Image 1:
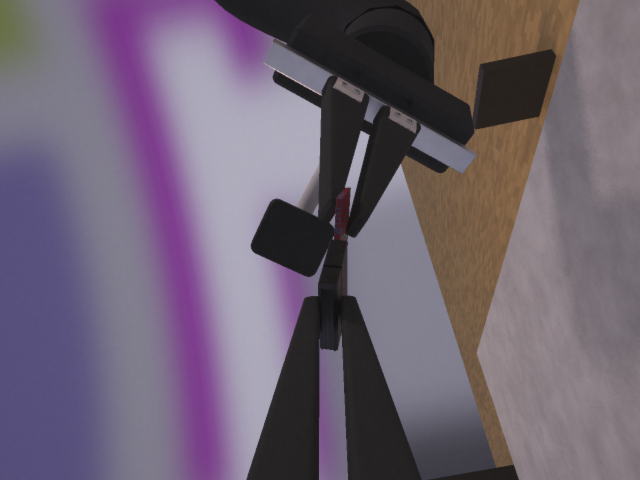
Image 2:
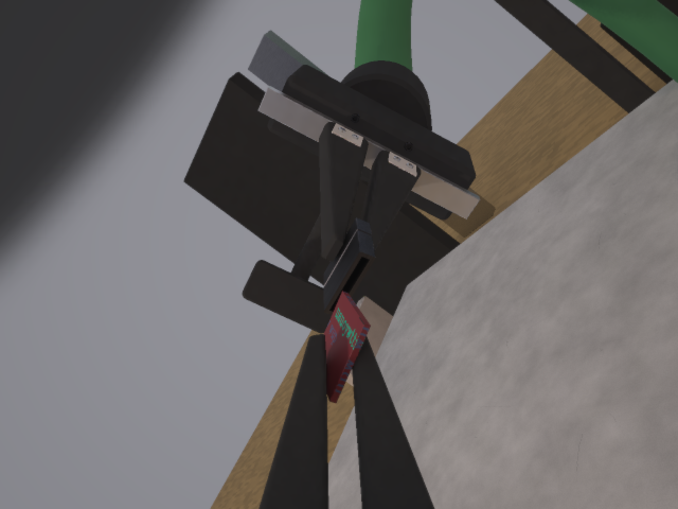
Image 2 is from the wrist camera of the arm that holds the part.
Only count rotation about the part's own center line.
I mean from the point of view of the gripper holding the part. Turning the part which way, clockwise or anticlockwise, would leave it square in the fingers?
anticlockwise

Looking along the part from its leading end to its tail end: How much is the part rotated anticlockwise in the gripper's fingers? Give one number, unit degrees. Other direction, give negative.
+26

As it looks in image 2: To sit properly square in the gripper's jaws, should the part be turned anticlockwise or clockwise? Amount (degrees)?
anticlockwise, 26°

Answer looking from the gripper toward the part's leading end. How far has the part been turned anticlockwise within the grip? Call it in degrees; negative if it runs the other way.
-26
